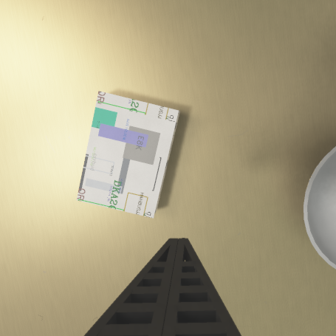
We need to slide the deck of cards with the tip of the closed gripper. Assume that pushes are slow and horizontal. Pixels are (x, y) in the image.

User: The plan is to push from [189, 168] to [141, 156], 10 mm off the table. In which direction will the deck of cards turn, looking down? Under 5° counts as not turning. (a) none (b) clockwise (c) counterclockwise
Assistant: a
